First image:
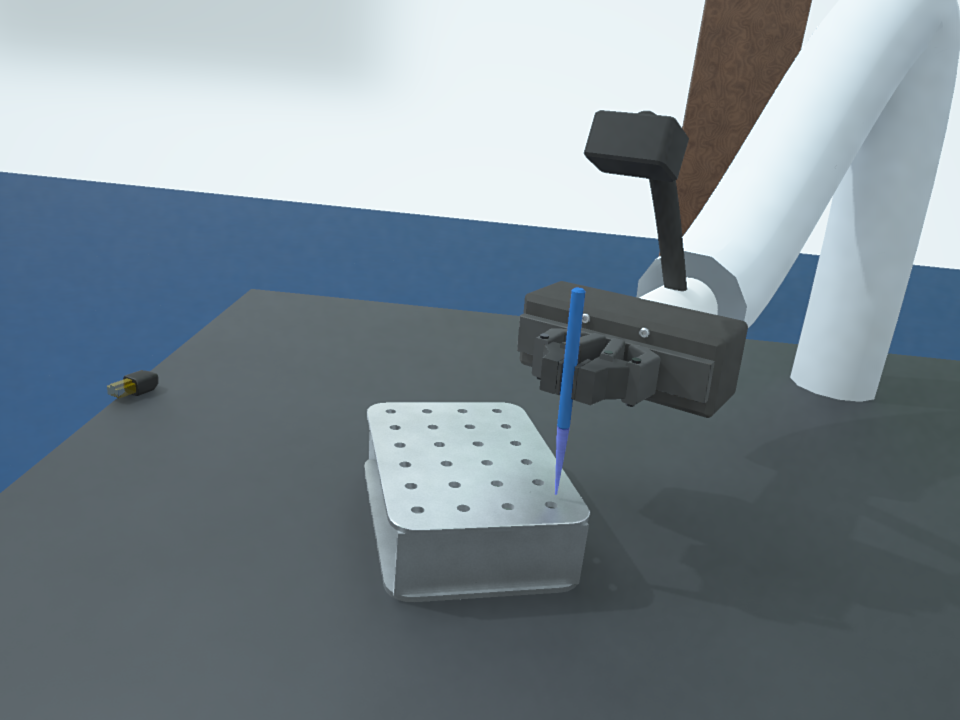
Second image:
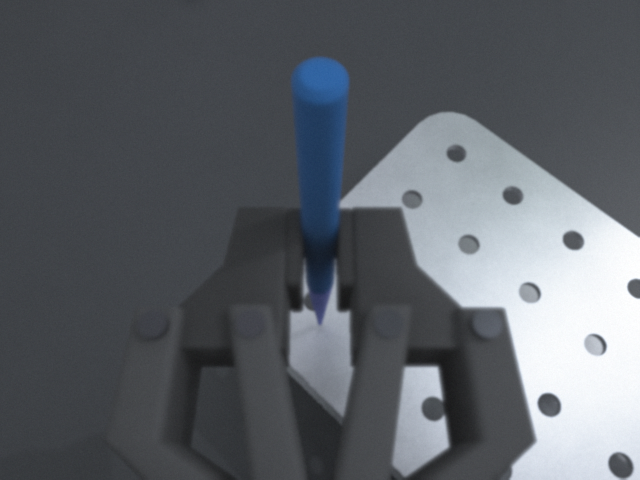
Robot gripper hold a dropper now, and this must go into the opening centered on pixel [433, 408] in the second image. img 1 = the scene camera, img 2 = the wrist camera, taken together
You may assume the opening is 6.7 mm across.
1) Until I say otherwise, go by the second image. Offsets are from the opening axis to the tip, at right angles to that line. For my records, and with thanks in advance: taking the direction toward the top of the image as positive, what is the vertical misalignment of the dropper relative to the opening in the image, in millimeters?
+23.9 mm
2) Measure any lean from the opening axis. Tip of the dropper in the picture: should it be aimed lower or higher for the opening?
higher
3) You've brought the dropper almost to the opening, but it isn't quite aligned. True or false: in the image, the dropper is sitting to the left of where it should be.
True
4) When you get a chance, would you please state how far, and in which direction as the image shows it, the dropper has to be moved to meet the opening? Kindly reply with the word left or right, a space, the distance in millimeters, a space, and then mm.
right 31.6 mm
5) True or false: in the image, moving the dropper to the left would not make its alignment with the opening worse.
False
